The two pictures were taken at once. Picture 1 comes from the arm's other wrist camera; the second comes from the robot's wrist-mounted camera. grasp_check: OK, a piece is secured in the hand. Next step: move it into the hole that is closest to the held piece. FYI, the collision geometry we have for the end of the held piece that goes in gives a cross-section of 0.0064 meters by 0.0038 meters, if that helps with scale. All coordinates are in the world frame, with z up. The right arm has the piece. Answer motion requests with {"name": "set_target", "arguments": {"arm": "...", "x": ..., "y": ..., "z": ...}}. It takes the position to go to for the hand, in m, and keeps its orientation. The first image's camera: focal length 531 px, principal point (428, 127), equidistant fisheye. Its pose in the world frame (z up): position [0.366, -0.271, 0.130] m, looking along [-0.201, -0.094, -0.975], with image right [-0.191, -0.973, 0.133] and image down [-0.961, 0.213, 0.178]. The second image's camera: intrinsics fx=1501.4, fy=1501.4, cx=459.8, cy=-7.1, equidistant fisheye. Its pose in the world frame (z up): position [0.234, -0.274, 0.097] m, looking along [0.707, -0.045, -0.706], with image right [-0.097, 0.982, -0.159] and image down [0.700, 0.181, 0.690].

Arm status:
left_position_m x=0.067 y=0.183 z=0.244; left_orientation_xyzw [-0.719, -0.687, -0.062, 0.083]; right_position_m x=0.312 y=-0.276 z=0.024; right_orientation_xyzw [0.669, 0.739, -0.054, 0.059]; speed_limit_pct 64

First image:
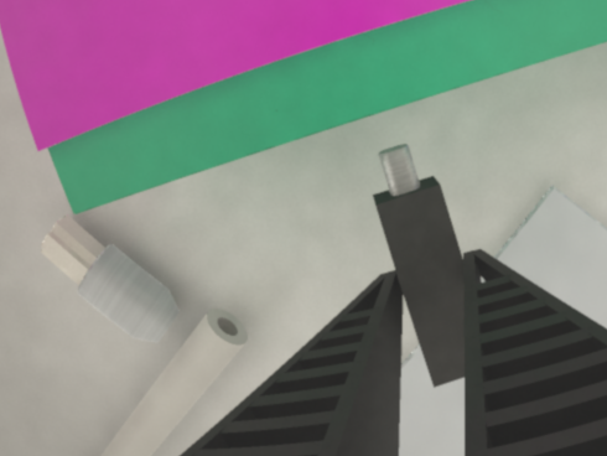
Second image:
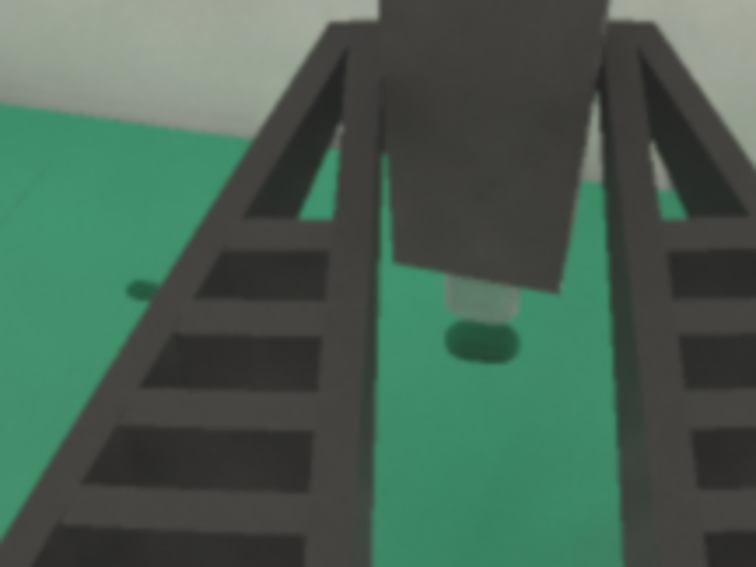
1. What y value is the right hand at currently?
-0.276 m
